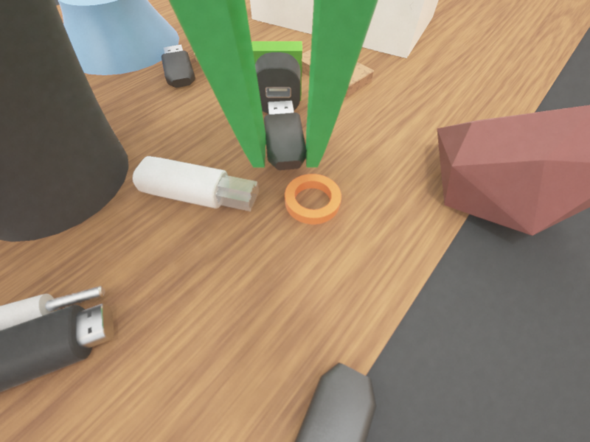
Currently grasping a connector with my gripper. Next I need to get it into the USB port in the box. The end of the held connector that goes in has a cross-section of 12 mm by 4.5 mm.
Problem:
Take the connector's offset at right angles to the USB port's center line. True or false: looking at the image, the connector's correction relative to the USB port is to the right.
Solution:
False
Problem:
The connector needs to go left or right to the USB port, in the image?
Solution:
Left
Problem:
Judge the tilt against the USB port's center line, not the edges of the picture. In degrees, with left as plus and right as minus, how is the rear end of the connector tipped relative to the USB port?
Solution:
-6°
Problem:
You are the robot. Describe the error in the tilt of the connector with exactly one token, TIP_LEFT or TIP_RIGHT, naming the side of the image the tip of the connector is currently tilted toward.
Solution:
TIP_LEFT
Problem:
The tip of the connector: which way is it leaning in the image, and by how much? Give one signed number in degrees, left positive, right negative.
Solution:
6°
